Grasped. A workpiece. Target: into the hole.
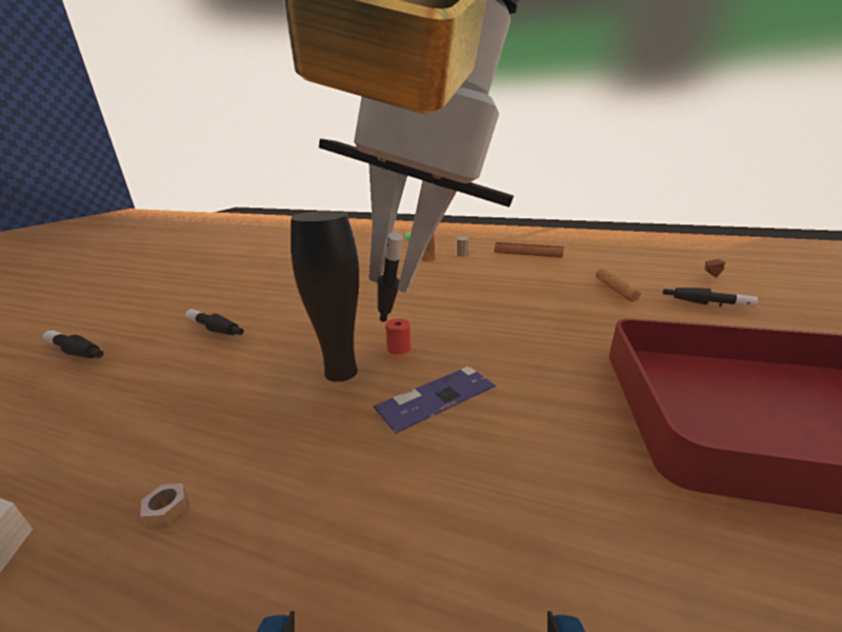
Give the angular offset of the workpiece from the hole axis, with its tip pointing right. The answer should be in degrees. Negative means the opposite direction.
-9.8

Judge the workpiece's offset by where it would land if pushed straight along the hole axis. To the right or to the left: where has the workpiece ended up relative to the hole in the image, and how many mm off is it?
To the left, 10.9 mm

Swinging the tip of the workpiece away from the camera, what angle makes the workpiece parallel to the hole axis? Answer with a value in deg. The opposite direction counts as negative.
-16.4

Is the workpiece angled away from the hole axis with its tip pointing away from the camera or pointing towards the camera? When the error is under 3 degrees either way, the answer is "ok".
away
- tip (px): x=383, y=319
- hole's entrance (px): x=397, y=323
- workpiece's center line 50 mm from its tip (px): x=391, y=264
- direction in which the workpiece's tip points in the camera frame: [-0.18, 0.74, 0.65]
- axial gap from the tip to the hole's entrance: 3.8 mm
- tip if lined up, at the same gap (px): x=397, y=319
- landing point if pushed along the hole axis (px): x=383, y=324
